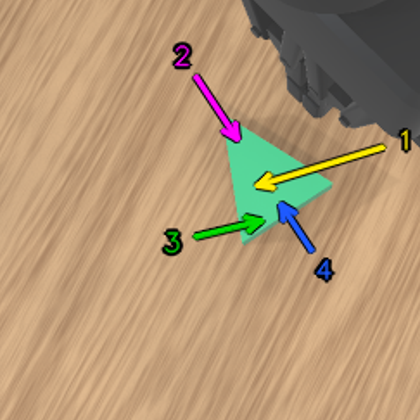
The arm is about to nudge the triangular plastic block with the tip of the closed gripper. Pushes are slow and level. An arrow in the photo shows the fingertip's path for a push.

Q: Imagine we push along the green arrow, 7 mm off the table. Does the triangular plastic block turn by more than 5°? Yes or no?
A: Yes
